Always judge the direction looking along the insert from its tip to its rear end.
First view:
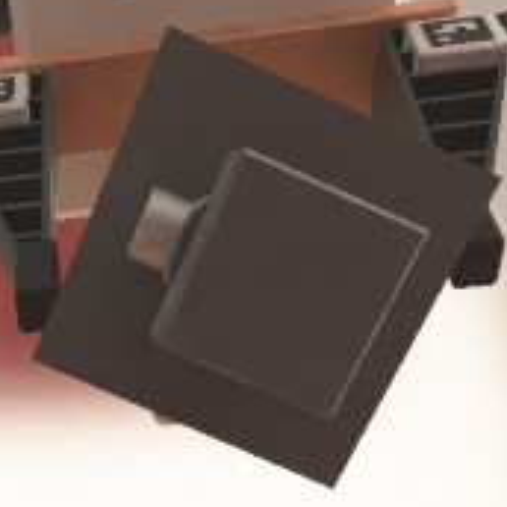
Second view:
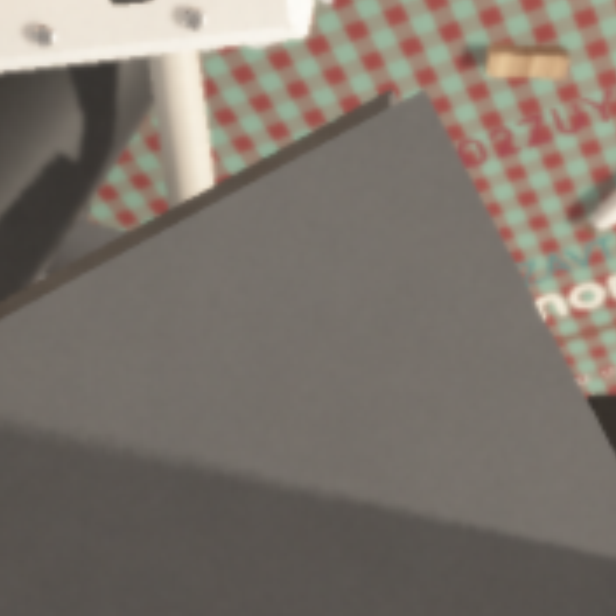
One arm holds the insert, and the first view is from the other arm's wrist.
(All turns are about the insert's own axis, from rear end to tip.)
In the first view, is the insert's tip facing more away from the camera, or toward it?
Toward

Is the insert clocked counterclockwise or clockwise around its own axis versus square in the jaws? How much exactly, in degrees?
28° clockwise
